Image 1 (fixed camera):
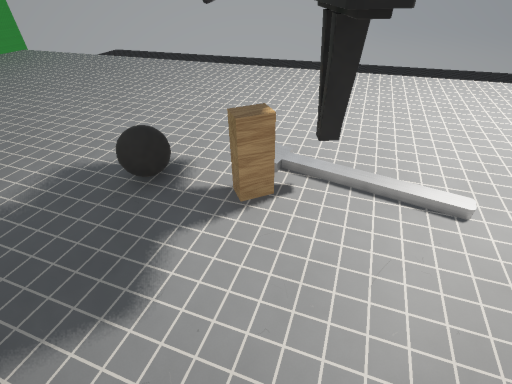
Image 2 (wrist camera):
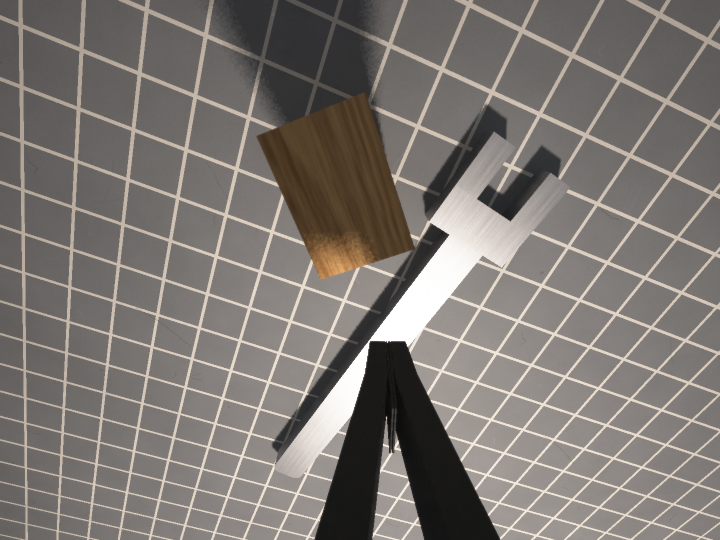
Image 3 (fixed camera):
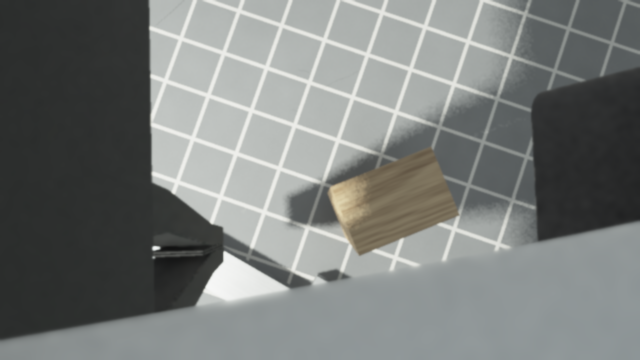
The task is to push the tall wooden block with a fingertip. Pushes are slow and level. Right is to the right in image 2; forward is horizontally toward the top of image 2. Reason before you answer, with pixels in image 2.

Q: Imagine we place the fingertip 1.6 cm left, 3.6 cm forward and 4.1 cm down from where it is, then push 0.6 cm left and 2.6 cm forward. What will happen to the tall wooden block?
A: Center of mass: (348, 168)
Path: (351, 245) to (336, 191)
Looking along the push, its line passes 1.0 cm left of the center of mass.
Pushing on the left turns it clockwise.
Answer: It slides, and turns clockwise by about 15° (seen from above).
